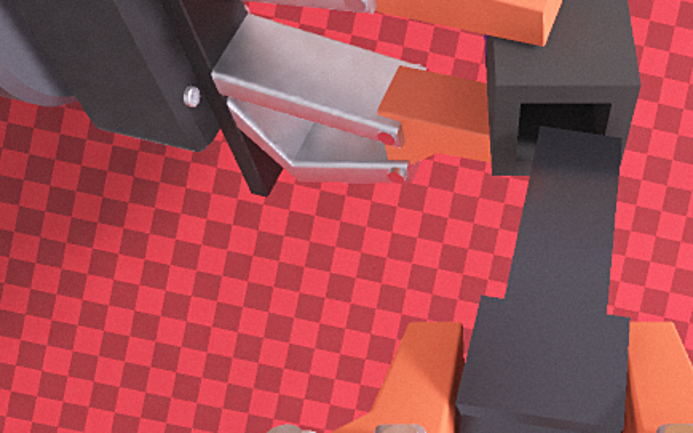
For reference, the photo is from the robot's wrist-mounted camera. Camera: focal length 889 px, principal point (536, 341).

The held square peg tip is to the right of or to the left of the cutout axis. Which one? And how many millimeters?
right, 2.3 mm
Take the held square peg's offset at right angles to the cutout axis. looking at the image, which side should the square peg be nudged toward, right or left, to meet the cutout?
left
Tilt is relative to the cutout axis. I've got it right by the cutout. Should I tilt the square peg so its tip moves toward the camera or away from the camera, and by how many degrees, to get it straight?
Tip toward the camera, 19°
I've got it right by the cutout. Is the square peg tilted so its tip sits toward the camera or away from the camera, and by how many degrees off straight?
Tip away from the camera, 19°
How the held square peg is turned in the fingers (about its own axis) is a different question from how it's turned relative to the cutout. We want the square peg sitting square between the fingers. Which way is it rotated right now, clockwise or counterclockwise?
Right now it's rotated clockwise, by 6°.
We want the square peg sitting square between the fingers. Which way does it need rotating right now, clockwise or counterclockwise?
It needs rotating counterclockwise, by 6°.
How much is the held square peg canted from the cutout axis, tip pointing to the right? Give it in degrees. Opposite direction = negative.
8
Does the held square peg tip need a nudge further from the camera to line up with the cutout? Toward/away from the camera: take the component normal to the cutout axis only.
no
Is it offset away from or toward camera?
Away
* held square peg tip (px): (575, 166)
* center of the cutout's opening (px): (561, 133)
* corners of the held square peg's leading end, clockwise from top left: (540, 125), (622, 138), (609, 204), (532, 193)
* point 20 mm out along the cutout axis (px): (569, 210)
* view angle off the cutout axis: 51 degrees
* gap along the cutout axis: 5.7 mm
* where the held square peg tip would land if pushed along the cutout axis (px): (573, 145)
